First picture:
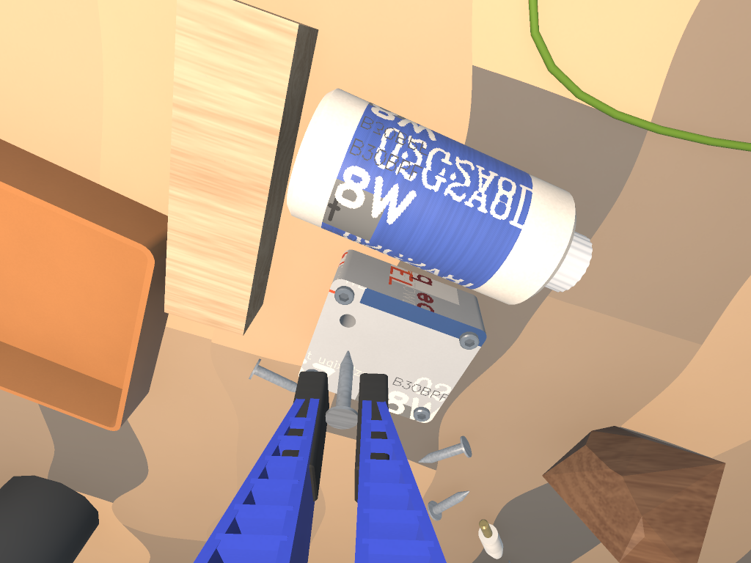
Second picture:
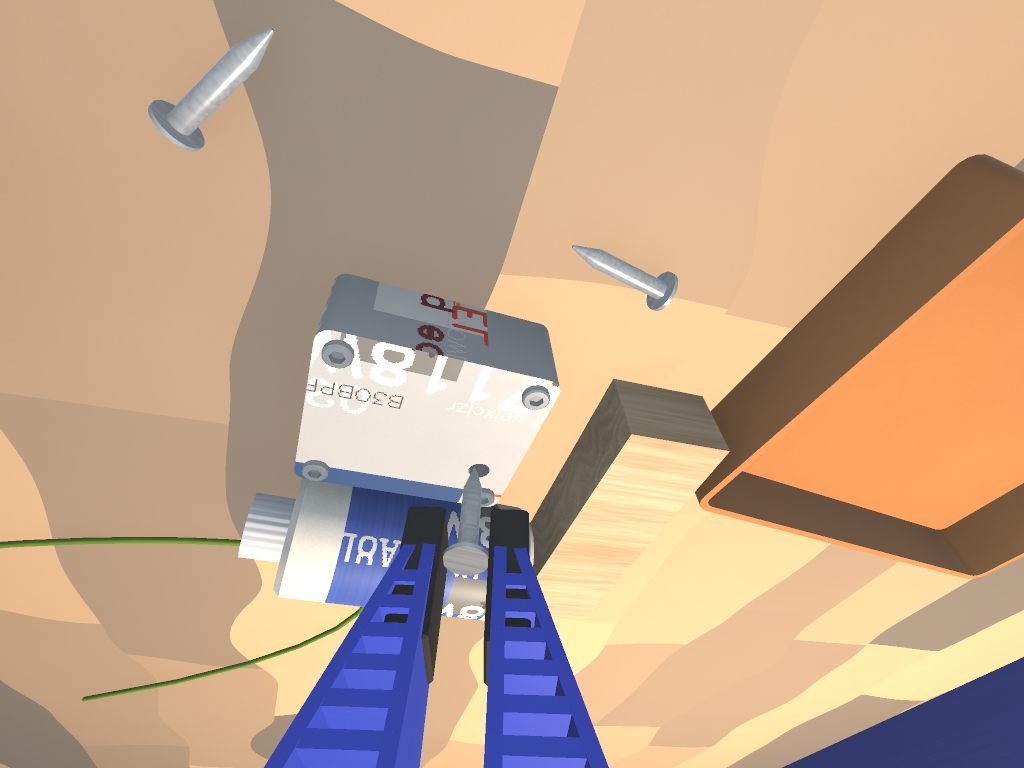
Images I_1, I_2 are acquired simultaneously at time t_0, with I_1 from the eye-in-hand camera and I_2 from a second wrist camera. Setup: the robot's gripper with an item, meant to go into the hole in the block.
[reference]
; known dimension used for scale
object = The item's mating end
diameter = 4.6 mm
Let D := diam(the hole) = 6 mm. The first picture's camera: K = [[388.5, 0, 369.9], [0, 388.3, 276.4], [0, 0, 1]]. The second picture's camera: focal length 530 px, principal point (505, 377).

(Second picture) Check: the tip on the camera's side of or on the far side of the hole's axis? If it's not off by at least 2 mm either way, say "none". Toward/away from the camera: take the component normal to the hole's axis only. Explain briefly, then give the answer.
The second picture: tip at (474, 468), hole at (478, 470)
The first picture: tip at (348, 351), hole at (347, 320)
Let g be the gap along the axis, d the offset away from the second picture's camera, and s the offset to the right in the second picture
s ≈ -1.1 mm
In the second picture it looks -0.5 mm out along the axis: 0.78 g + 0.62 d = -0.5
In the first picture it looks 10.4 mm out along the axis: 0.6 g - 0.78 d + 0.17 s = 10.4
Solving: g = 6.3 mm, d = -8.7 mm
So: camera's side
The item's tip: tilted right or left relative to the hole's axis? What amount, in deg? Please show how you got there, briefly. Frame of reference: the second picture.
Tip at (474, 468)
20 mm back along its center line: (468, 532)
If it were straight, that would be at (476, 537)
The difference has a component of 7.4 px left
At about 4.37 px/mm, that's 7.4 / 4.37 = 1.7 mm
Its rear end leans asin(1.7 / 20) = 5° that way, so its tip points right
So: right, 5°
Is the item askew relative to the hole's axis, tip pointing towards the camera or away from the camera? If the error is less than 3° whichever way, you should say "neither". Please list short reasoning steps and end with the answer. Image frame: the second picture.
Tip at (474, 468)
20 mm back along its center line: (468, 532)
If it were straight, that would be at (476, 537)
The difference has a component of 5.0 px towards the camera
At about 2.42 px/mm, that's 5.0 / 2.42 = 2.1 mm
Its rear end leans asin(2.1 / 20) = 6° that way, so its tip points away from the camera
So: away
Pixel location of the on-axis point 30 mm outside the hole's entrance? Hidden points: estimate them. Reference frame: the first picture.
(331, 380)
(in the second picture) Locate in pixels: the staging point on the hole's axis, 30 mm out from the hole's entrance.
(482, 571)
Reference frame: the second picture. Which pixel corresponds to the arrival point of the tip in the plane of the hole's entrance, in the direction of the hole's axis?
(474, 450)
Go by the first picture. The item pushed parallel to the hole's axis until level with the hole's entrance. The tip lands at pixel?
(350, 340)
